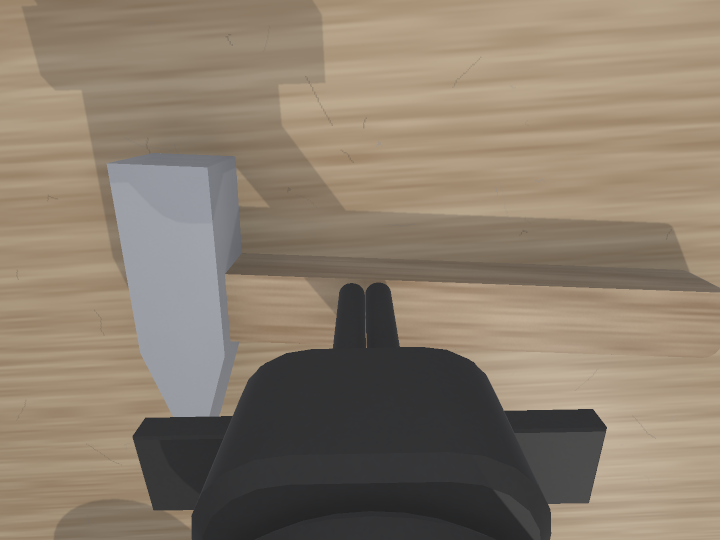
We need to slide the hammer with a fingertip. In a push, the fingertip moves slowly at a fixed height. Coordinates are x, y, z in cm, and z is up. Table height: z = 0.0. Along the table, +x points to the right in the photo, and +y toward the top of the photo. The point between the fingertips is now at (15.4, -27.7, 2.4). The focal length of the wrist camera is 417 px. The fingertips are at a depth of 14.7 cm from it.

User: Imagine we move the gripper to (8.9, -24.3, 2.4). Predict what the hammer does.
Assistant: It slides, and turns counterclockwise by about 25° (seen from above).
